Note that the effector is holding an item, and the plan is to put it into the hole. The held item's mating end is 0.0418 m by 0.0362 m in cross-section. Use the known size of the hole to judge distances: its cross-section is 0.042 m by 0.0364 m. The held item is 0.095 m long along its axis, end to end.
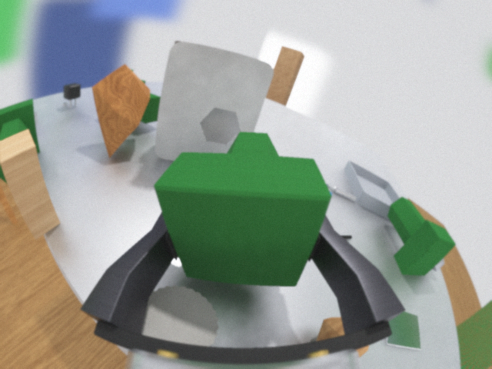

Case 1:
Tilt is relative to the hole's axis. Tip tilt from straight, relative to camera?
8° away from the camera.
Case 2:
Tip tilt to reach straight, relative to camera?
8° toward the camera.
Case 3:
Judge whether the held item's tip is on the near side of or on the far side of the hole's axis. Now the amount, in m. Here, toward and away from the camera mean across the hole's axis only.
0.013 m to the far side
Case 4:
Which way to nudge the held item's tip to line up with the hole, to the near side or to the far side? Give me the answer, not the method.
near side
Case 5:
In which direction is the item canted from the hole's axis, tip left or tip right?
right
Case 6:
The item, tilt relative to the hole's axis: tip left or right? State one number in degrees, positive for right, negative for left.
14
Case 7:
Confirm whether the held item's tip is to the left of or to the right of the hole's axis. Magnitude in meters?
0.020 m right
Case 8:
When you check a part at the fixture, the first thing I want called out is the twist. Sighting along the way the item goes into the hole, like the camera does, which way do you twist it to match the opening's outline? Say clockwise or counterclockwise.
clockwise
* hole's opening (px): [220, 127]
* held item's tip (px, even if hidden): [252, 153]
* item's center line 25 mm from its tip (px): [250, 168]
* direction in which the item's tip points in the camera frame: [0.09, -0.54, 0.83]
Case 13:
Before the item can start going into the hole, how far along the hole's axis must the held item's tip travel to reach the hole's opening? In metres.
Hard to tell at this size: about 0.042 to 0.062 m. A closer look would help.
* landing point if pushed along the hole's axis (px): [243, 132]
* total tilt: 16 degrees
